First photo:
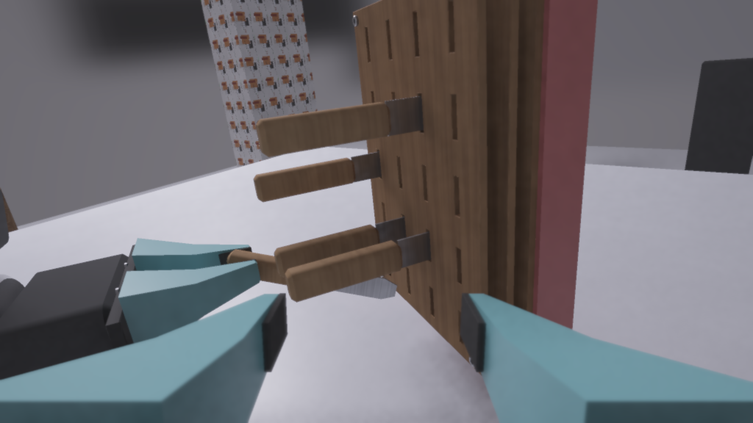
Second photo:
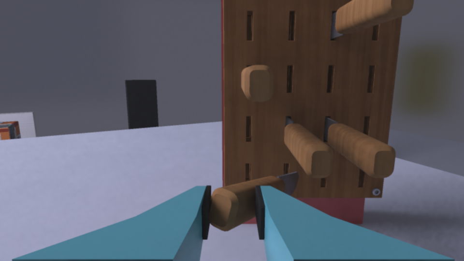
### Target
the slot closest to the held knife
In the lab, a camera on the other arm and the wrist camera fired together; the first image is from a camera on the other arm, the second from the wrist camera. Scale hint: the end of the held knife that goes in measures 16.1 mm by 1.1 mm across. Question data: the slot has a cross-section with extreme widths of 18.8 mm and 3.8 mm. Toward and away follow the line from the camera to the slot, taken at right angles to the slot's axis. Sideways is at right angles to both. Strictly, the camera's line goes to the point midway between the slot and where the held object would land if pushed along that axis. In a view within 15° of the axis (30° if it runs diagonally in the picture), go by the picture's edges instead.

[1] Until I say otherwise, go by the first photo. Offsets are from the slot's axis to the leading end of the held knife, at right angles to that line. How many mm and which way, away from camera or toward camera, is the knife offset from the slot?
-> 4.5 mm toward the camera.

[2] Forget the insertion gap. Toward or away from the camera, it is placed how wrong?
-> Too much toward the camera

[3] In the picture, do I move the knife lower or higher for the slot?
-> Move it higher in the picture.

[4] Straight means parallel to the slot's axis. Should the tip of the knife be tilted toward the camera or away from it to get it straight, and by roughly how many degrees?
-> Away from the camera, 18°

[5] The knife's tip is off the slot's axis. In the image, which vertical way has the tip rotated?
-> Down
